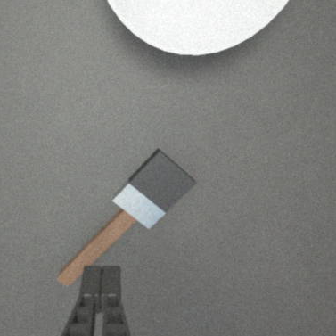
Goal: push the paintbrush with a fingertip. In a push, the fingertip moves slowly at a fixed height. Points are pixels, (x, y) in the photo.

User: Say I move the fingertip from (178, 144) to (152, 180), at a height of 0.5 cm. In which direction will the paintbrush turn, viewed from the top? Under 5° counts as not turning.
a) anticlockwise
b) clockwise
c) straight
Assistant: c
